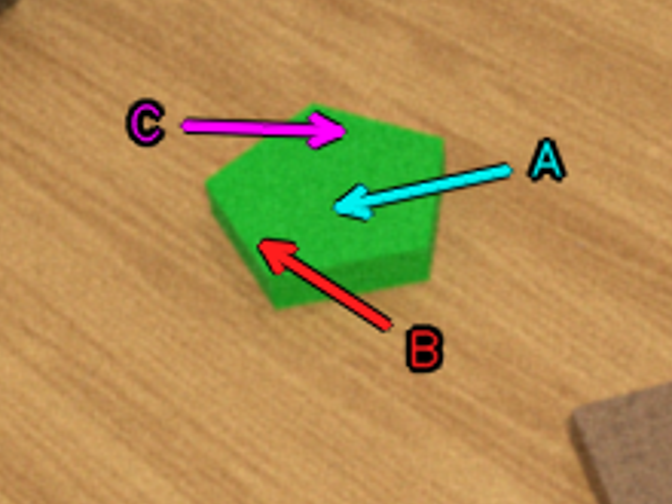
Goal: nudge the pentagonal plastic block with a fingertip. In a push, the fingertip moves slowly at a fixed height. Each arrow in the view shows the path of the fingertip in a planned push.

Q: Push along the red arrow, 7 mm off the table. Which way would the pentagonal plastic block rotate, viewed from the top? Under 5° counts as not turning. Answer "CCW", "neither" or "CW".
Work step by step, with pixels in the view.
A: The push goes from [386, 324] to [265, 245].
In the view, it goes mostly left.
The center of mass is at [333, 203].
The push's line passes below the center of mass.
Pushing left, below the center of mass, turns it clockwise.
Answer: CW
